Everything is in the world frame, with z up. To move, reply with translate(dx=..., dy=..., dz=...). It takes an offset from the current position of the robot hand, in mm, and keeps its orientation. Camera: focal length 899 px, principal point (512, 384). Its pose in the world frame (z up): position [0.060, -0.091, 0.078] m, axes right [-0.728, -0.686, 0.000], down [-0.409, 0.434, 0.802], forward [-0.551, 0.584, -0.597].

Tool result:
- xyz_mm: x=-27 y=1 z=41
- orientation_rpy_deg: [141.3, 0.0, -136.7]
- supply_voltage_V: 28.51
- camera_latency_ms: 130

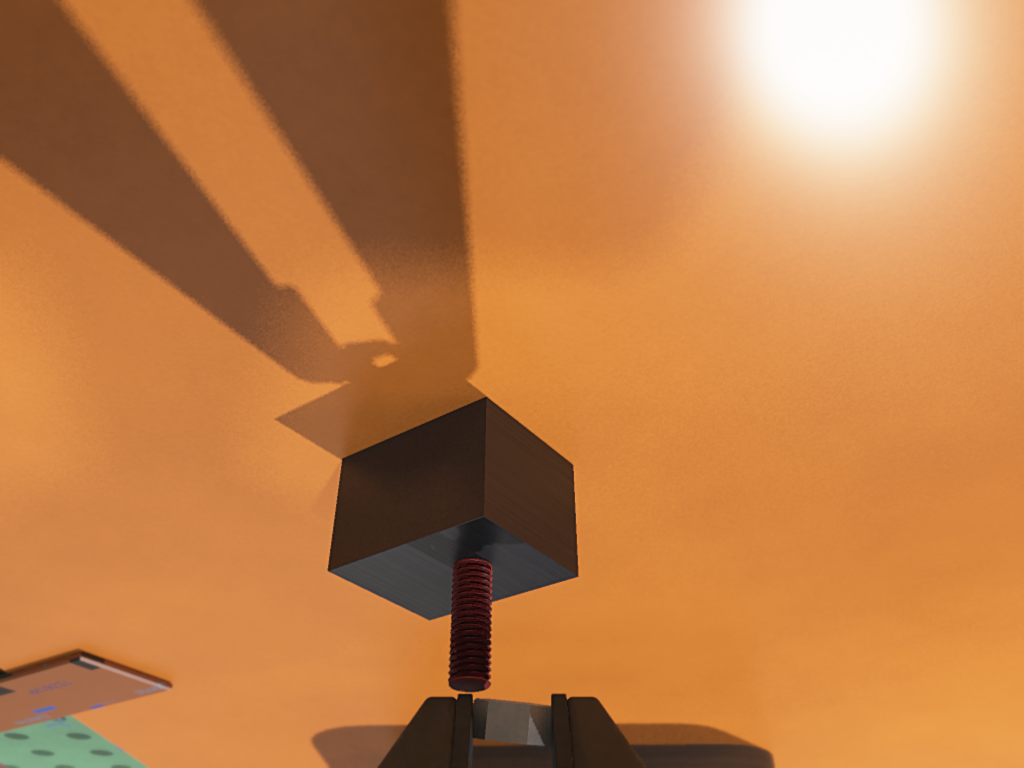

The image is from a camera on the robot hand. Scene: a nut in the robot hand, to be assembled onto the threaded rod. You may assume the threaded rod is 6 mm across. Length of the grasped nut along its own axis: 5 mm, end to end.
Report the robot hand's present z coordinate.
41 mm

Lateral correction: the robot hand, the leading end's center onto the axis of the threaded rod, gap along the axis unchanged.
translate(dx=5, dy=3, dz=0)

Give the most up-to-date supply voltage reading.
28.51 V

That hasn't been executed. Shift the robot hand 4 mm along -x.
translate(dx=-4, dy=0, dz=0)
